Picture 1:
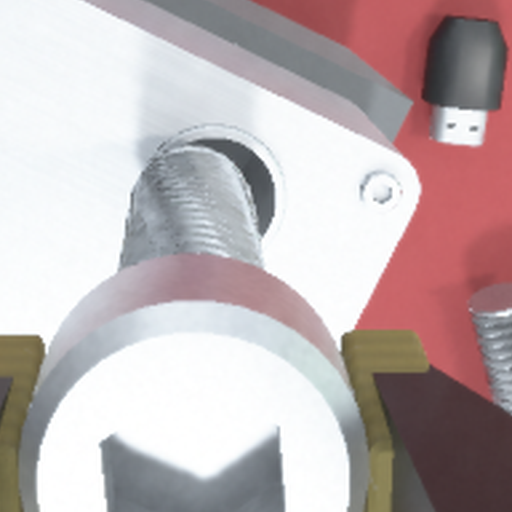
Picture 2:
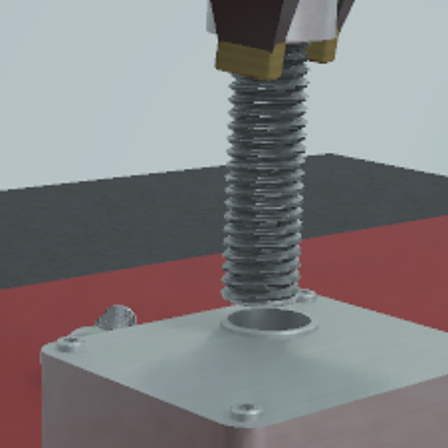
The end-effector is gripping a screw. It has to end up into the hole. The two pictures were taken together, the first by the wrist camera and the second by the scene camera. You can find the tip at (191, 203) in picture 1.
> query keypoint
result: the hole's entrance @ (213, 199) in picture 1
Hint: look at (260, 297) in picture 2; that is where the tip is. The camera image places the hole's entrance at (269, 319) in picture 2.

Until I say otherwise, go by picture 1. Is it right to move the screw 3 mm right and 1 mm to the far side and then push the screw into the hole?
Yes. It's already straight, so go ahead.
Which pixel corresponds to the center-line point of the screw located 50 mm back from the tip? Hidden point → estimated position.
(192, 390)
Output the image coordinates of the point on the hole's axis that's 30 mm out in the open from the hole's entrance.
(225, 280)
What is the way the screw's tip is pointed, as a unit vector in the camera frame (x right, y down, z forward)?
[0.00, -0.11, 0.99]
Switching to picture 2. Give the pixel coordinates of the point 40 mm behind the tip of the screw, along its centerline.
(268, 97)
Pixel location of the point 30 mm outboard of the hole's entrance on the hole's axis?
(273, 172)
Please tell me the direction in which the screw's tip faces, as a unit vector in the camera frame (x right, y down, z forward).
[-0.05, 0.97, 0.23]
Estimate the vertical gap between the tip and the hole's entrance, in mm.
5 mm
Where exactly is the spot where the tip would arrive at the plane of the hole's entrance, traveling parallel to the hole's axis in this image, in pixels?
(259, 322)
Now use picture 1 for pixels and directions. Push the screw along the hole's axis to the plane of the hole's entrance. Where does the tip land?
(190, 192)
